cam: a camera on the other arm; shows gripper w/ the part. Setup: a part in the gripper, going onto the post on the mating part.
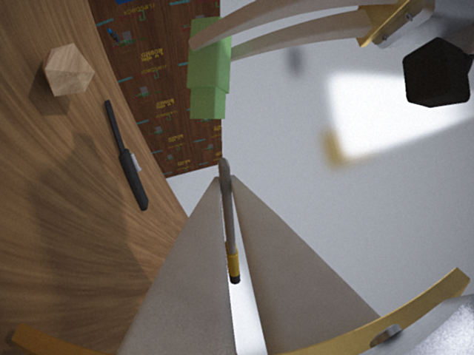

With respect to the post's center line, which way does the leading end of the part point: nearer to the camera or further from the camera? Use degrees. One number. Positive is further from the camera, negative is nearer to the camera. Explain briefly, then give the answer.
If it were straight, the part would be seen about 82° from end-on
It's seen about 90° from end-on
Its tail end leans 90 - 82 = 8° further from the camera, so its leading end points nearer to the camera
So: -8
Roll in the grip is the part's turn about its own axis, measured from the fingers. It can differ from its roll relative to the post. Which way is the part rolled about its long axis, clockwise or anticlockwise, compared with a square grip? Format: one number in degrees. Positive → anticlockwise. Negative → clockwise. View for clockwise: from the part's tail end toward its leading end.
3
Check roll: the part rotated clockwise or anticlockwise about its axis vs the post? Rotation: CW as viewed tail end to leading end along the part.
Clockwise
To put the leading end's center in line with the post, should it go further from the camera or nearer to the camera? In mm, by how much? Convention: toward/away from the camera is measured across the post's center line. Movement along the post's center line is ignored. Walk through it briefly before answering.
Leading end at [208, 118], post at [223, 161]
Gap along the axis ≈ 24.4 mm
Pushed straight on, it lands at [212, 160]
Its miss has a component of 2.7 px further from the camera
Scale that way ≈ 0.6 px/mm
Offset = 2.7 / 0.6 = 4.5 mm
So: 4.5 mm nearer
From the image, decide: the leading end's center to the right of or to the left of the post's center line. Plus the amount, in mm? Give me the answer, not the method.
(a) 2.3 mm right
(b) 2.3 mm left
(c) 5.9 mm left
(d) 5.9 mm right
c
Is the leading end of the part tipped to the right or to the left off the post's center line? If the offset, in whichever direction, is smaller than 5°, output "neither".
Left
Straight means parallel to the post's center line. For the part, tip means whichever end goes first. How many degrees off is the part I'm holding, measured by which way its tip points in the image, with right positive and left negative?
-6°
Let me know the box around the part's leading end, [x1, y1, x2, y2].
[189, 118, 225, 119]
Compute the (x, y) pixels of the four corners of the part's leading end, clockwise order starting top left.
[189, 118], [214, 118], [225, 119], [204, 118]
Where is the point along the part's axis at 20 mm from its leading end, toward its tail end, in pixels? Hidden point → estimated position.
[210, 83]
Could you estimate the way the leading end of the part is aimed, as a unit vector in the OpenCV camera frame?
[-0.04, 0.96, 0.27]
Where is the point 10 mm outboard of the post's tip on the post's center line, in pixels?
[221, 144]
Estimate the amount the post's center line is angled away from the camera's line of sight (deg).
70
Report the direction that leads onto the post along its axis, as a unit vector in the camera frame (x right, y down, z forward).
[0.05, 0.90, 0.42]
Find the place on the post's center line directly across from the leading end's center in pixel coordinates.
[219, 119]
